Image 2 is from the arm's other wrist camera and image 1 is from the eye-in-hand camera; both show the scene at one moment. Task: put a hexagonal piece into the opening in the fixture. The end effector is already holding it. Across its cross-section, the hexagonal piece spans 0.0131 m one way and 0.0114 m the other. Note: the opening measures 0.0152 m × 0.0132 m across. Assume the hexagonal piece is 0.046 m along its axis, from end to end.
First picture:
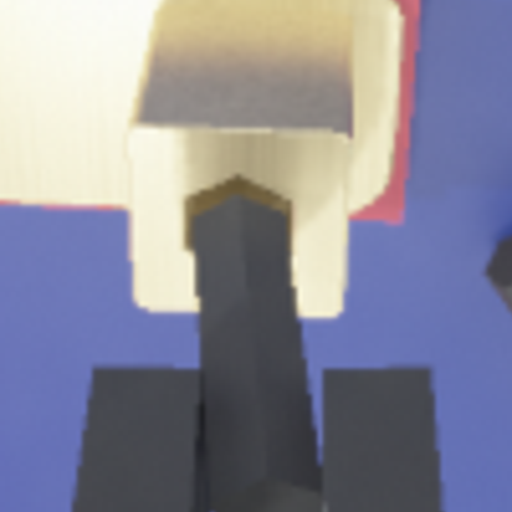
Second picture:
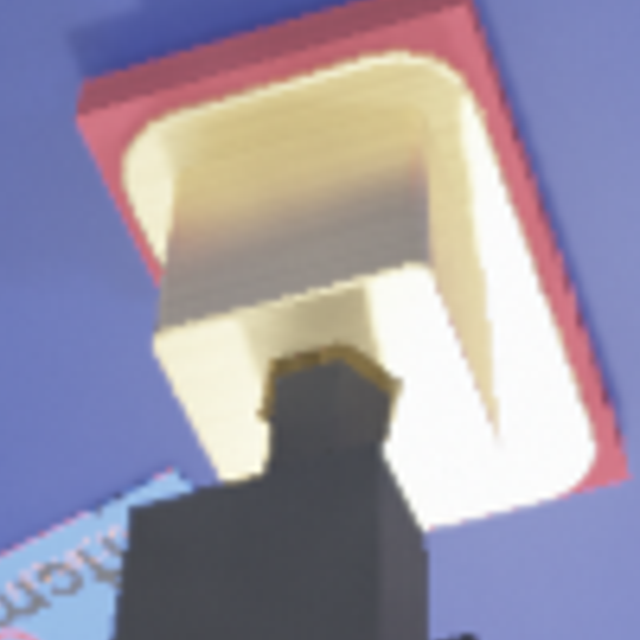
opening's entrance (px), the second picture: (330, 400)
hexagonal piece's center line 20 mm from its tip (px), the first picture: (250, 348)
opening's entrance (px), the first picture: (237, 227)
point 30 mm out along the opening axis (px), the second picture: (327, 622)
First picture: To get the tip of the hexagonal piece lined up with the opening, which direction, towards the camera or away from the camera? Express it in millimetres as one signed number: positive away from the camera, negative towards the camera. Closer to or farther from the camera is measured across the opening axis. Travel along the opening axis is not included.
+0.1
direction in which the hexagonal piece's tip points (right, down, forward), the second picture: [0.02, -0.47, 0.88]
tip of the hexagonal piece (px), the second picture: (328, 412)
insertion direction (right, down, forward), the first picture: [0.02, -0.56, 0.83]
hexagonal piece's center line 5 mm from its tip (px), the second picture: (326, 441)
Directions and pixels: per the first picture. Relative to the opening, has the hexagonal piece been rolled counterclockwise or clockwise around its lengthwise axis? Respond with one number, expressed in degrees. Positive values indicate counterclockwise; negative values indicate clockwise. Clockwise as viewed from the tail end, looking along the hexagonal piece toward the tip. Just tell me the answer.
+2
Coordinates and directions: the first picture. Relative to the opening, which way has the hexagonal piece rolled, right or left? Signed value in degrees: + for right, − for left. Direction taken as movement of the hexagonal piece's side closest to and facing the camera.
-2
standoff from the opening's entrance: 2.0 mm
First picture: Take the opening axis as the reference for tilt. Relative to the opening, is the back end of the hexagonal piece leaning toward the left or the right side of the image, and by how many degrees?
Toward the right side, 8 degrees
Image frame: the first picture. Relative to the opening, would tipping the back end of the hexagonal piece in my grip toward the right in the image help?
No
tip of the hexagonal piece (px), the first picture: (238, 236)
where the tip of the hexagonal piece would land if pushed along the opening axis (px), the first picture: (239, 226)
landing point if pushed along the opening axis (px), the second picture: (329, 399)
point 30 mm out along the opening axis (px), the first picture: (219, 398)
